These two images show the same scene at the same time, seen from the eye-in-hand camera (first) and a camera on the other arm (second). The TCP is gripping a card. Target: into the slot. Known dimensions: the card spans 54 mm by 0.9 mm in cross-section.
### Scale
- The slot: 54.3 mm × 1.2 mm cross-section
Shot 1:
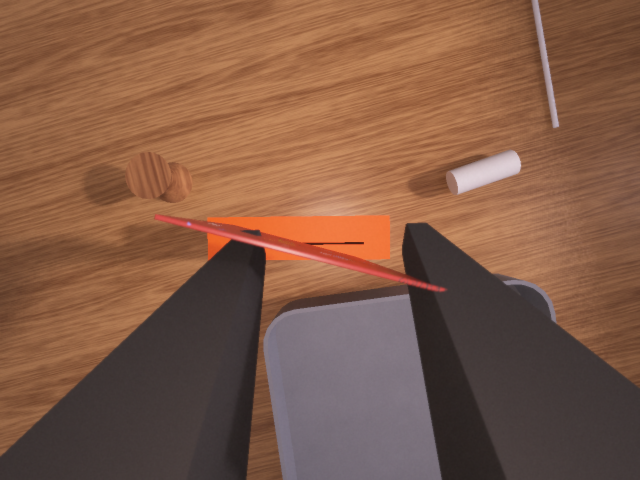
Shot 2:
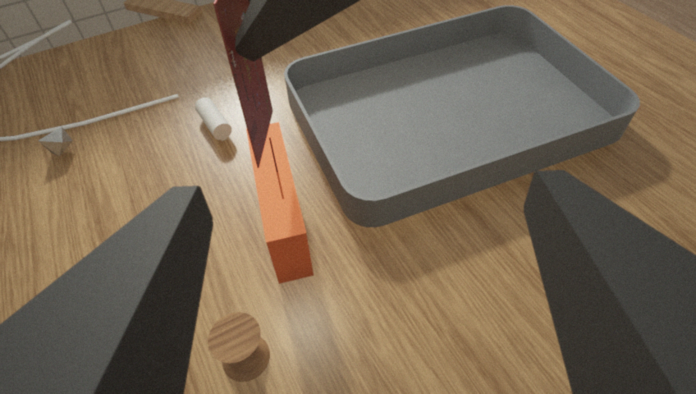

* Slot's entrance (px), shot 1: (311, 243)
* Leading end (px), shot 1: (295, 242)
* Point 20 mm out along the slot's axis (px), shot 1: (308, 245)
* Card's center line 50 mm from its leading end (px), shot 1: (300, 247)
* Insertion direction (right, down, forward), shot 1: [0.04, -0.03, 1.00]
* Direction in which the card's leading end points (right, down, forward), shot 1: [-0.10, -0.02, 0.99]
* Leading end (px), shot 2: (265, 137)
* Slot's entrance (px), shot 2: (276, 166)
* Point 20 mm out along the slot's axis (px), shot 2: (270, 143)
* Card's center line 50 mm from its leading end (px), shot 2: (246, 55)
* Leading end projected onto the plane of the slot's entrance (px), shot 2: (274, 172)
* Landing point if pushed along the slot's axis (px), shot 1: (302, 239)
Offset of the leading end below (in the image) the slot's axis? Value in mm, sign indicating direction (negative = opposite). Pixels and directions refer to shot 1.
-2
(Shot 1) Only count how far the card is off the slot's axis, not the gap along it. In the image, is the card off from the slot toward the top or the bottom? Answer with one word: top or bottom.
top
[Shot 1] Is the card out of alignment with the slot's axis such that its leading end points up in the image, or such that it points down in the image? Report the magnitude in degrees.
0°
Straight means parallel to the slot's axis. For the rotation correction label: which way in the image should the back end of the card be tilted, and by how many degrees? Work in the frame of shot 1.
Left, 8°
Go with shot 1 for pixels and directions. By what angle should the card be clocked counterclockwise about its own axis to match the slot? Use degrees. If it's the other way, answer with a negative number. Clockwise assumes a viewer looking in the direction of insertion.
15
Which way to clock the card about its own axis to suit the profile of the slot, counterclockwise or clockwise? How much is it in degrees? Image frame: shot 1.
Counterclockwise, 15°
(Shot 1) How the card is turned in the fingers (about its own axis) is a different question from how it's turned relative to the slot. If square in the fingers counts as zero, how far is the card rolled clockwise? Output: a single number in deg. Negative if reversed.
17
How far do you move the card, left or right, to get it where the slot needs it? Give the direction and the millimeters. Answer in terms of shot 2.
2 mm right
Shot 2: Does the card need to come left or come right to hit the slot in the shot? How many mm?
Right, 2 mm
